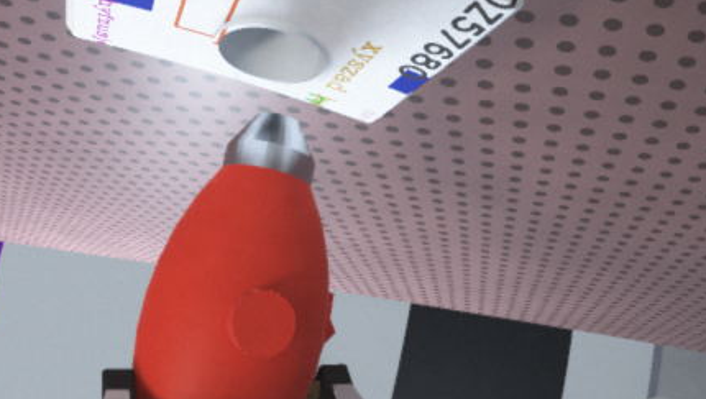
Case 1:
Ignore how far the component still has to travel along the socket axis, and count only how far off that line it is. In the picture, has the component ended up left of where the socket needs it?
No
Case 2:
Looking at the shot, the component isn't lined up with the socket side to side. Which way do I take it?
Left
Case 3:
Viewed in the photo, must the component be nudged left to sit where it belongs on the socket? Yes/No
Yes
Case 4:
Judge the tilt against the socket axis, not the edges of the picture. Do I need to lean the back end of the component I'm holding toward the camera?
Yes.
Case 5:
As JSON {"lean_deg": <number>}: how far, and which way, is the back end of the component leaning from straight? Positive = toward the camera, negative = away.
{"lean_deg": -5}
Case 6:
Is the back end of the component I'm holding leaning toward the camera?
No.
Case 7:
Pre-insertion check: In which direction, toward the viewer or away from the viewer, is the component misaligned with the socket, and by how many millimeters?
Away from the viewer, 16.2 mm
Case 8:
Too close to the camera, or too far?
Too far.
